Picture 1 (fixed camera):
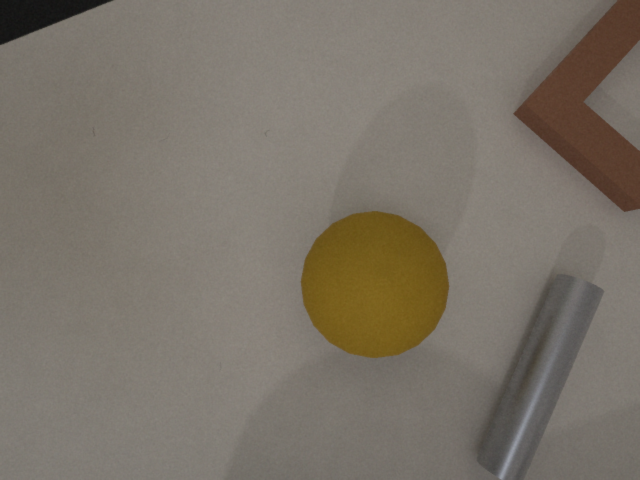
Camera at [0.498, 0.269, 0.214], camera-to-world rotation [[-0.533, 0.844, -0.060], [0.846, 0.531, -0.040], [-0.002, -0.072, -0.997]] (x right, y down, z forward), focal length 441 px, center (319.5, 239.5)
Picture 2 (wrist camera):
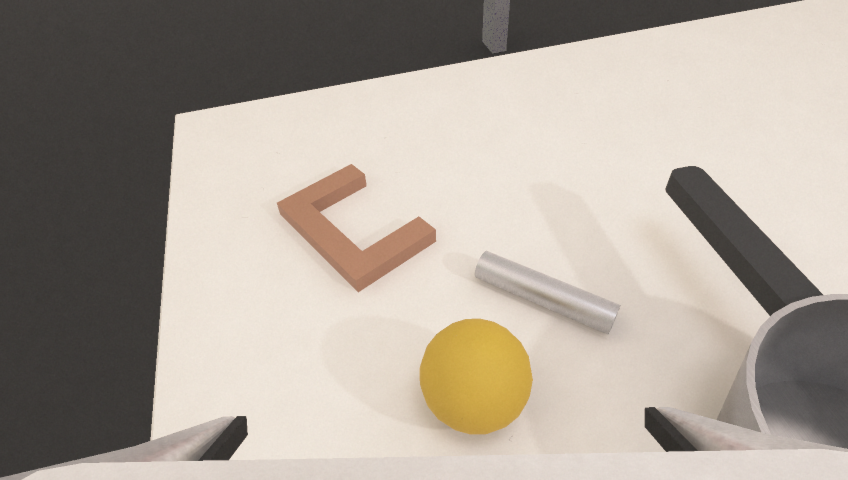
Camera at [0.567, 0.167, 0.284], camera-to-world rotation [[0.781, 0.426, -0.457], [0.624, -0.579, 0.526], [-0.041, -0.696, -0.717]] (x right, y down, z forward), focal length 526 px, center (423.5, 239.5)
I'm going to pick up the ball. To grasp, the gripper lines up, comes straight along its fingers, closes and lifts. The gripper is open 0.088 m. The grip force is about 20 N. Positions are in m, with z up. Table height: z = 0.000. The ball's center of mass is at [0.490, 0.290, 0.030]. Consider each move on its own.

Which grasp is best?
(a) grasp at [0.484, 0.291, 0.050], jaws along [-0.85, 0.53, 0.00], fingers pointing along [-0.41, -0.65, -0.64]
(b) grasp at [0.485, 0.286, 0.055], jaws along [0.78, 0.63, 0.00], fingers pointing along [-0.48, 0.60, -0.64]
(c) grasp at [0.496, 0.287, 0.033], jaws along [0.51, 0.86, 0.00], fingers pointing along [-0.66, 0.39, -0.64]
(c)
